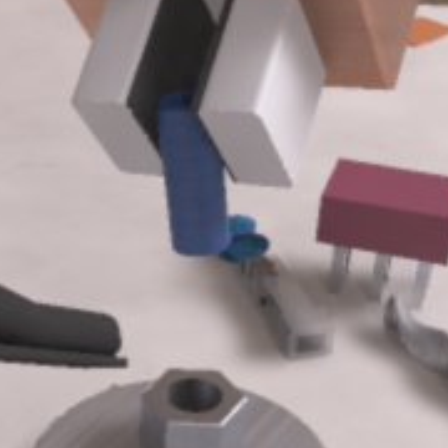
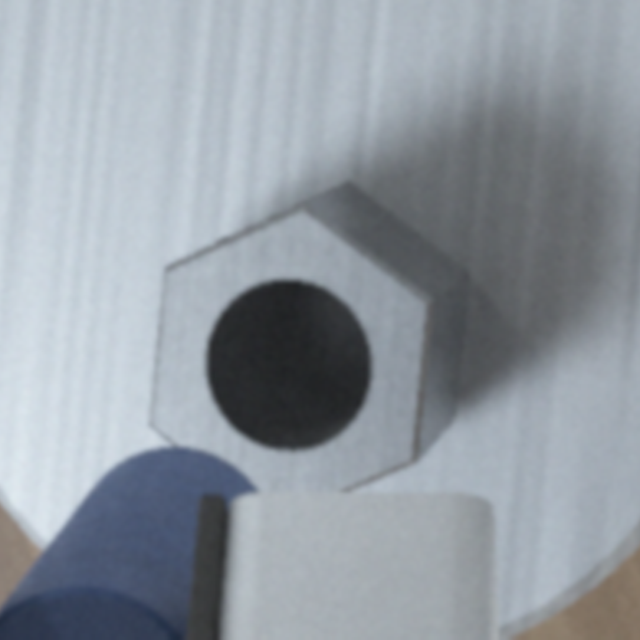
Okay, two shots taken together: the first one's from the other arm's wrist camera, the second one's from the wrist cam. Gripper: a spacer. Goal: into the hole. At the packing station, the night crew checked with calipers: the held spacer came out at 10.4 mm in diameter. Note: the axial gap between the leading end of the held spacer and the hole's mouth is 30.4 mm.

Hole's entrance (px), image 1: (194, 395)
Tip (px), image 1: (200, 243)
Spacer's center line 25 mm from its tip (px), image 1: (187, 105)
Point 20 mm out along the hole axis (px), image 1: (199, 305)
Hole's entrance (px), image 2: (288, 364)
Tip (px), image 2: (173, 549)
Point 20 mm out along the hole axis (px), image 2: (197, 432)
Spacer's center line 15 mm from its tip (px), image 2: (123, 637)
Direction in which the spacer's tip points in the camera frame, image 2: [0.00, 0.04, 1.00]
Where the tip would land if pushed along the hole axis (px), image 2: (317, 424)
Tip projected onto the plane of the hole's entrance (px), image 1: (193, 382)

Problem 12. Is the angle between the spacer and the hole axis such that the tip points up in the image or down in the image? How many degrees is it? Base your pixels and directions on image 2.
0°

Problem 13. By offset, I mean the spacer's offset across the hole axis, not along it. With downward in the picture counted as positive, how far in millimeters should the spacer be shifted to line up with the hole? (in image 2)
-3.6 mm

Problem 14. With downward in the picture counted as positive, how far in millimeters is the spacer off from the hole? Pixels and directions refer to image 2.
+3.6 mm

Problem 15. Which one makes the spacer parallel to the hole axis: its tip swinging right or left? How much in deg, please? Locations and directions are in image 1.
Left, 8°

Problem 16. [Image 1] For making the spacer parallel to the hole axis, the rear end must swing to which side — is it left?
No
